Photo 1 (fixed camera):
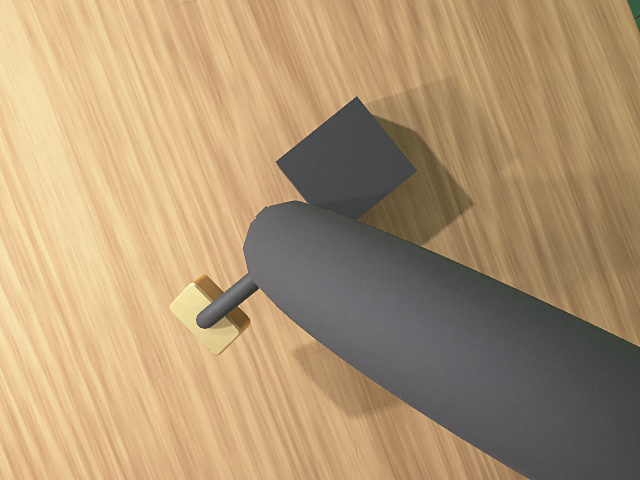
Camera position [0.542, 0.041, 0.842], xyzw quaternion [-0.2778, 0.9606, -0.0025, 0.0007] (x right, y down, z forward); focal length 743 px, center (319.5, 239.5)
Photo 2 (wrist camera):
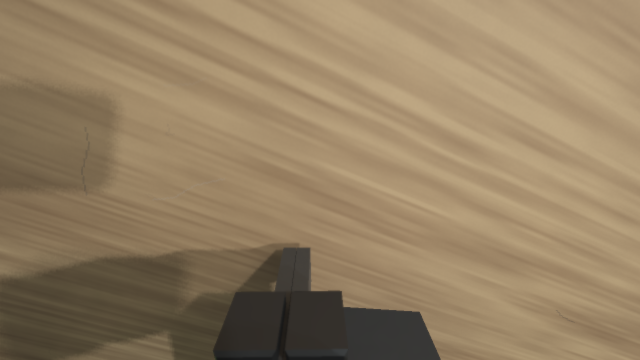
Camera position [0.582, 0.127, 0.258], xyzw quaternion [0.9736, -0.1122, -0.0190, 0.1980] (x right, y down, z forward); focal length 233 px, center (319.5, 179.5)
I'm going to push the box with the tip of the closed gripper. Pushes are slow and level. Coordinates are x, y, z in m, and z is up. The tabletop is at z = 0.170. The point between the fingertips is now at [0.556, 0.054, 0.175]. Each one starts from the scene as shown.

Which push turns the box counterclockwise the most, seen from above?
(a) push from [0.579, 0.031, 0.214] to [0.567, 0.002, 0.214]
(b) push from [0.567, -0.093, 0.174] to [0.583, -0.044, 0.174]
(b)
